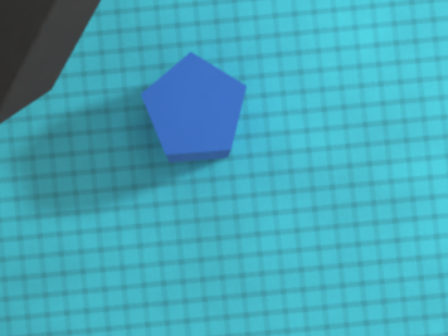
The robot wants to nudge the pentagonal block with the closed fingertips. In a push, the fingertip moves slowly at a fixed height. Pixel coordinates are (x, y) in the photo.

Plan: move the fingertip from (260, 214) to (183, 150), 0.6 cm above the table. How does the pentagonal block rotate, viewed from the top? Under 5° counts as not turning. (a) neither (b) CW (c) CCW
b
